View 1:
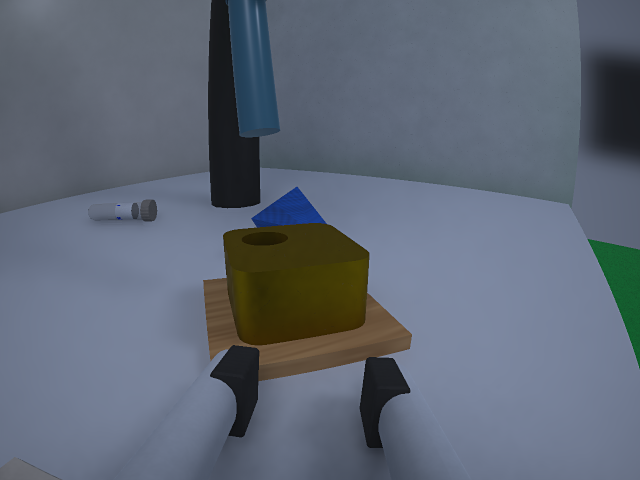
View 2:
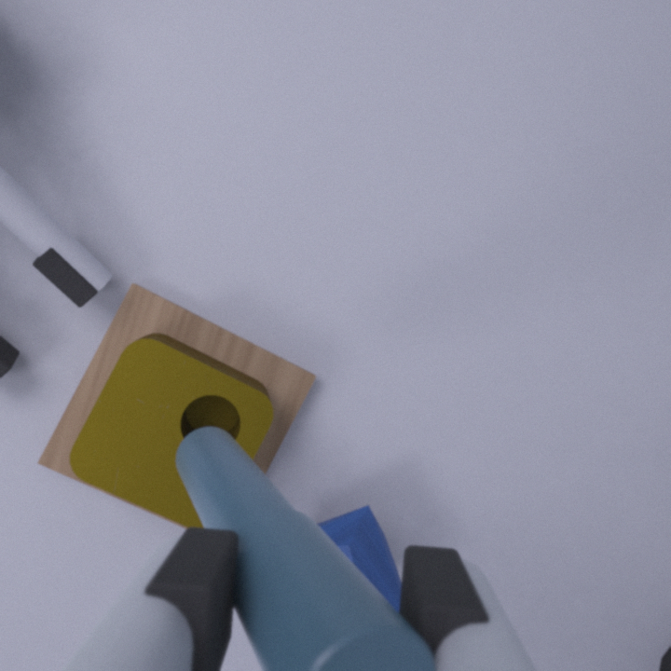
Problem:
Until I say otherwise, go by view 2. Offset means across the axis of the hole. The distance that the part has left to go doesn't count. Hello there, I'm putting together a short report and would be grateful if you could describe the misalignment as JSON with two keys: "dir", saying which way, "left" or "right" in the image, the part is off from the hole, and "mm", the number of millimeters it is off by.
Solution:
{"dir": "right", "mm": 0.7}
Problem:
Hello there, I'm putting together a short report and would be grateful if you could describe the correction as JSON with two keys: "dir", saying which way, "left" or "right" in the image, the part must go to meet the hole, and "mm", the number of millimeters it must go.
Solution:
{"dir": "left", "mm": 0.7}
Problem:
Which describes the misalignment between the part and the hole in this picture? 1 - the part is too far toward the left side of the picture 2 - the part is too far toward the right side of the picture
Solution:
2
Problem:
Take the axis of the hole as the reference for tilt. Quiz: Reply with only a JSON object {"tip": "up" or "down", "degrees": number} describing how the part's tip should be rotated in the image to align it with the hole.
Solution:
{"tip": "down", "degrees": 2}
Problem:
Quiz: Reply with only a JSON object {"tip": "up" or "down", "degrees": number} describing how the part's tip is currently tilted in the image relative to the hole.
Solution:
{"tip": "up", "degrees": 2}
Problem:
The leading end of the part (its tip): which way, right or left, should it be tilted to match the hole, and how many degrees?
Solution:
Right, 13°
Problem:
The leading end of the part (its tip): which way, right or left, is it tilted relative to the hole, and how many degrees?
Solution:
Left, 13°
